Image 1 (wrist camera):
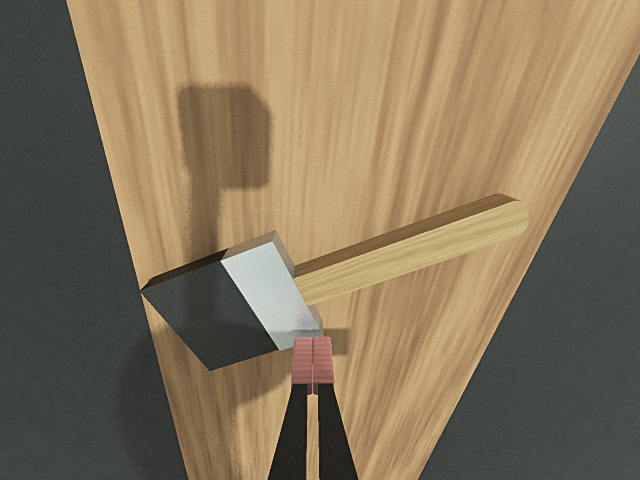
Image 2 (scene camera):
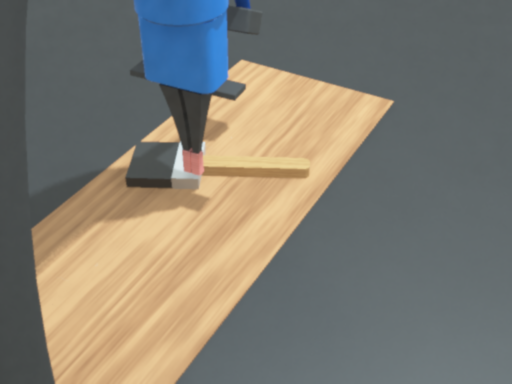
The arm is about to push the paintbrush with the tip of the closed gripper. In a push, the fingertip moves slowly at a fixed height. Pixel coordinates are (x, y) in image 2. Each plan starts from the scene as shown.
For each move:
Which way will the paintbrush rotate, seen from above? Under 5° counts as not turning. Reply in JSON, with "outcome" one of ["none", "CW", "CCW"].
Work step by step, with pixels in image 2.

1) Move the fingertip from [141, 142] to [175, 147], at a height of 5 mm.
Center of mass: [197, 165]
Looking along the push, its line passes 25 mm left of the center of mass.
The fingertip meets that side 78° from head-on, so it slides along it, and the force ends up near the center of mass.
Answer: {"outcome": "none"}

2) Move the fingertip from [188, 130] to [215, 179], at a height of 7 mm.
Center of mass: [197, 165]
Looking along the push, its line passes 9 mm left of the center of mass.
Pushing on the left turns it clockwise.
Answer: {"outcome": "CW"}
